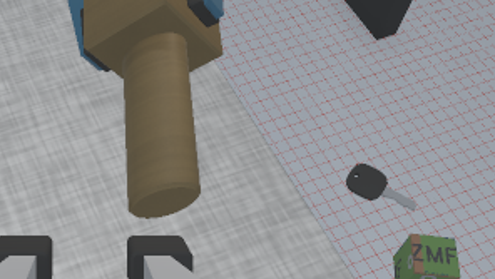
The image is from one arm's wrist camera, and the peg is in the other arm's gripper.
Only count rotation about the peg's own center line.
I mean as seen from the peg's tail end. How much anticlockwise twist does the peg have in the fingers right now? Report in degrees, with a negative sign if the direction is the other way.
-7
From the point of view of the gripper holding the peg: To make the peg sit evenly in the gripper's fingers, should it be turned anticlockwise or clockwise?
Anticlockwise
